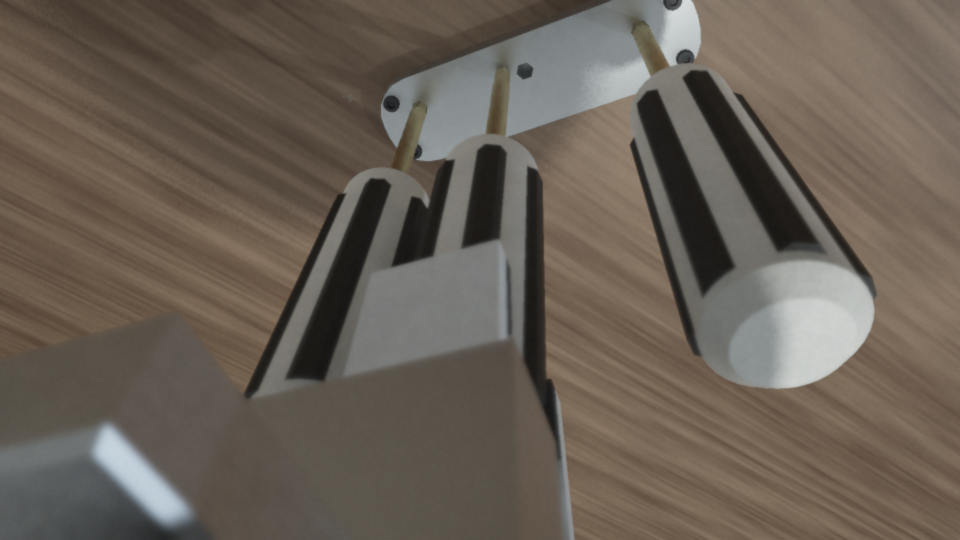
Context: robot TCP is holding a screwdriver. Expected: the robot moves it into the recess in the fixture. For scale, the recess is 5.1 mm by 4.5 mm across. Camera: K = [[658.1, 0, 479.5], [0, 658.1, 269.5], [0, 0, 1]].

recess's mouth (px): [524, 71]
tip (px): [502, 74]
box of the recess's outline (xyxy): [516, 62, 533, 79]
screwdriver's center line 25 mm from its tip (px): [498, 108]
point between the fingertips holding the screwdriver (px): [472, 339]
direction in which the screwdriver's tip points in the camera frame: [0.07, -0.58, 0.81]
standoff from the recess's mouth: 1 mm
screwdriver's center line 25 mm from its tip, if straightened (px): [499, 108]
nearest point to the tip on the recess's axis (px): [524, 72]
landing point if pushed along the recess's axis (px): [502, 73]
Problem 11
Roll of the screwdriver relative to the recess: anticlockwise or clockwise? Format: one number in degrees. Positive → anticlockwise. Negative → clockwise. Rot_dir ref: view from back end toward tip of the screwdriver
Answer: -3
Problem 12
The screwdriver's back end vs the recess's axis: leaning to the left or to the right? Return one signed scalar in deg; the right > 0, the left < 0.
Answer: -1
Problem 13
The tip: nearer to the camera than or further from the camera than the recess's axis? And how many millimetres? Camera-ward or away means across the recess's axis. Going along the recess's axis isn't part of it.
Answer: 1 mm further
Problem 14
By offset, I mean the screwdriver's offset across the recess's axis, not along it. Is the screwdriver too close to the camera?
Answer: No.
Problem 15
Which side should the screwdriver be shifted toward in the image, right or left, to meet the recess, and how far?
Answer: Right, 6 mm
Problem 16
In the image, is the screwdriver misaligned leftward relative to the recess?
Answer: Yes
